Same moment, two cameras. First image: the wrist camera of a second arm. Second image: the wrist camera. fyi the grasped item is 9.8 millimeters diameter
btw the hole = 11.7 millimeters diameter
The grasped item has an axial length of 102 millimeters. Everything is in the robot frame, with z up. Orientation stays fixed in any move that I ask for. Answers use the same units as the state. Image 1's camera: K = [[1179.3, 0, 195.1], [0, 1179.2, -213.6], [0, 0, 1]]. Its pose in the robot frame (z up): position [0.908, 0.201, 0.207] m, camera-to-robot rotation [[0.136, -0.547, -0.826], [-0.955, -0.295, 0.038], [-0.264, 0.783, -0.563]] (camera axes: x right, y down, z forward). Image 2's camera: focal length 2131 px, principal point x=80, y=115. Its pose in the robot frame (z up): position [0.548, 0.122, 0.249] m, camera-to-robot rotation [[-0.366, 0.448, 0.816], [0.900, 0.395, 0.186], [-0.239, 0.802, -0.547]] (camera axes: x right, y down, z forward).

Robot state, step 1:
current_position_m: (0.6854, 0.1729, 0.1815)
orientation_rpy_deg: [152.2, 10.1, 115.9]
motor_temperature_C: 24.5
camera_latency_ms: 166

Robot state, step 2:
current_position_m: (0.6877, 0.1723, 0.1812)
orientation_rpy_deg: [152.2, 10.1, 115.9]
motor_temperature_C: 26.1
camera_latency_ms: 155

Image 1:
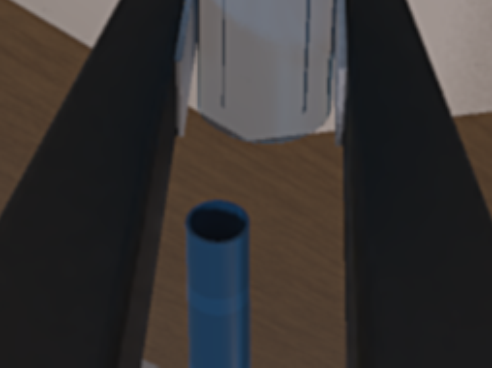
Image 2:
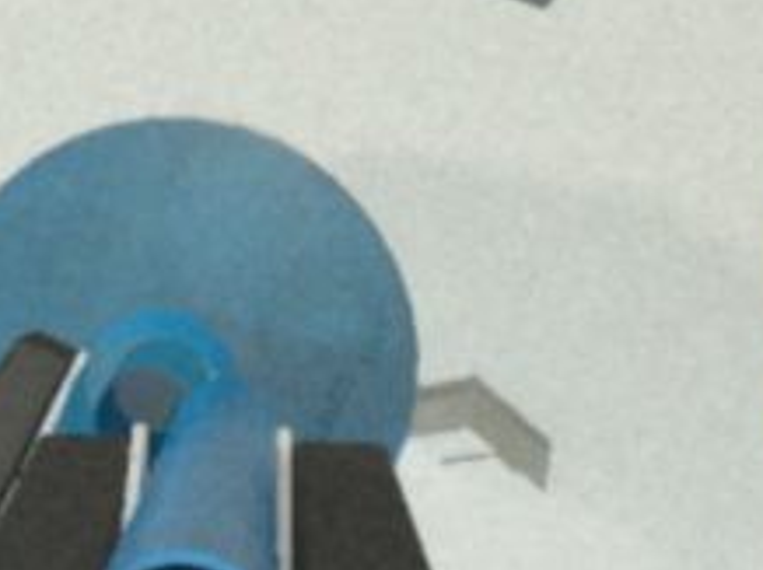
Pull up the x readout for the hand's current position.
0.6877
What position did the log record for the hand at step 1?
(0.6854, 0.1729, 0.1815)
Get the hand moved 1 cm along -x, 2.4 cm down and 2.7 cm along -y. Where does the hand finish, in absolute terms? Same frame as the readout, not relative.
(0.6777, 0.1453, 0.1572)
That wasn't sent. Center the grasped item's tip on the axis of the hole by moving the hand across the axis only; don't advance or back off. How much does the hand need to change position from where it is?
(0.0054, -0.0067, 0.0043)
